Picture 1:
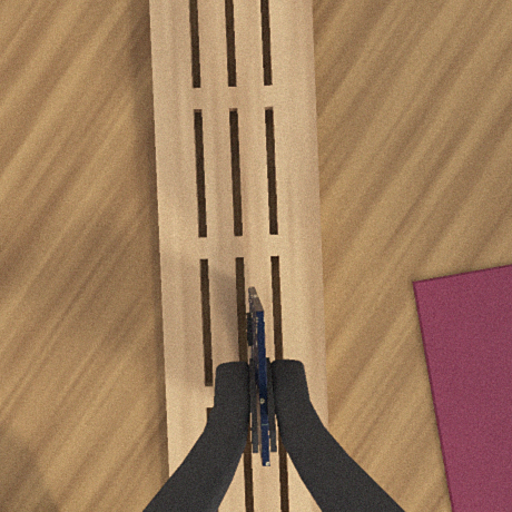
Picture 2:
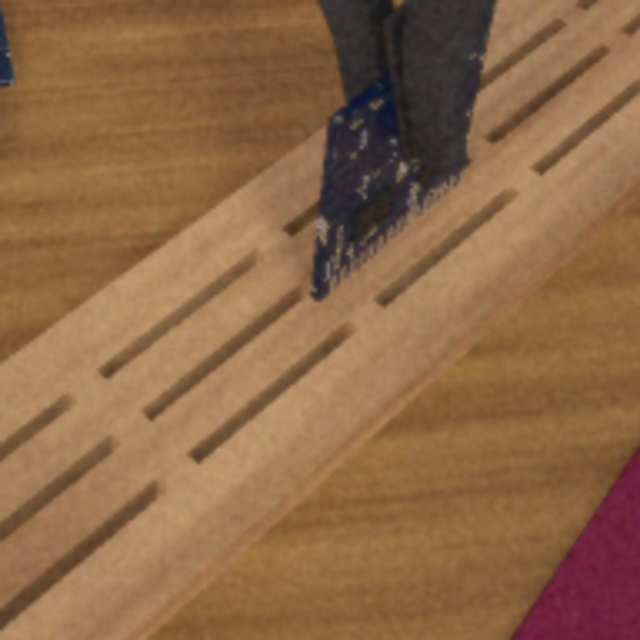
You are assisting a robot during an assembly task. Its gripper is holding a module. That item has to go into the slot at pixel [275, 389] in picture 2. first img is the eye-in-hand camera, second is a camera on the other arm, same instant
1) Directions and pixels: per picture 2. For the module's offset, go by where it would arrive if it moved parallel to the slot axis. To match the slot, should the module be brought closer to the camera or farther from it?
Closer
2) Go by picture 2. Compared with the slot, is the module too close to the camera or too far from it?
Too far
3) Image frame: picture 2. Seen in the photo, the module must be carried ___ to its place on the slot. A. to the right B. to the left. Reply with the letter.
B
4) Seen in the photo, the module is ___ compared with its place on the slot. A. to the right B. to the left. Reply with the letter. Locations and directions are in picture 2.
A
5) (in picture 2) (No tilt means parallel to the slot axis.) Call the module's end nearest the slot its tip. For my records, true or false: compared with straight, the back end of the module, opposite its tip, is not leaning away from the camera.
True
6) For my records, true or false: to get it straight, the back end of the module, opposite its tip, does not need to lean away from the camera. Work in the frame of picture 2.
False
